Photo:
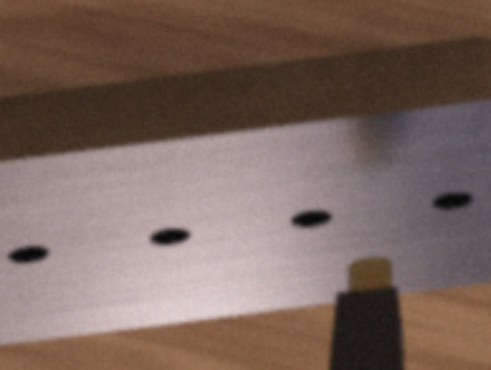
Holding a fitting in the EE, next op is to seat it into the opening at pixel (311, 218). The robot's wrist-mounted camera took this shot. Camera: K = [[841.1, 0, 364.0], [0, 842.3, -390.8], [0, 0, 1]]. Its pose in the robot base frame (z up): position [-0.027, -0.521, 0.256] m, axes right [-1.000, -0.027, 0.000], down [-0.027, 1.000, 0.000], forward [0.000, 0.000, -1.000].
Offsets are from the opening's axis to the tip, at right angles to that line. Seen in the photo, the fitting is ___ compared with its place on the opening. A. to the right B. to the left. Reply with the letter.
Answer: A

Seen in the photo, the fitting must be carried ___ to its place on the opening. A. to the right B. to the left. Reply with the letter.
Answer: B

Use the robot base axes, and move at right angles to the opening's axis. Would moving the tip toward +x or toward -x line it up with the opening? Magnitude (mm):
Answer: +x, 9.5 mm
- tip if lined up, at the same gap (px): [306, 276]
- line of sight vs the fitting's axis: 40°
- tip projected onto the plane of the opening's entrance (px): [369, 208]

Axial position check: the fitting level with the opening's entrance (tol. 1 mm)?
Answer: no
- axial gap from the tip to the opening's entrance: 11.9 mm

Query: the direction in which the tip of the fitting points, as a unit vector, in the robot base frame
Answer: [-0.02, -0.03, -1.00]
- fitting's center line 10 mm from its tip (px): [369, 323]

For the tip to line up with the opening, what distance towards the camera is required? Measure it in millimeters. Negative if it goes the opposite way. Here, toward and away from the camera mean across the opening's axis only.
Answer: -2.1
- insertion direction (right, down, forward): [0.00, 0.00, 1.00]
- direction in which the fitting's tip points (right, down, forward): [0.02, -0.03, 1.00]

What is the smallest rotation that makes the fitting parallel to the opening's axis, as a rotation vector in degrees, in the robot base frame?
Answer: [2, -1, 0]

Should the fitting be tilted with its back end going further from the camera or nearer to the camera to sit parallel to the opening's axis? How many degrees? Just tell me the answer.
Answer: nearer, 2°
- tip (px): [370, 264]
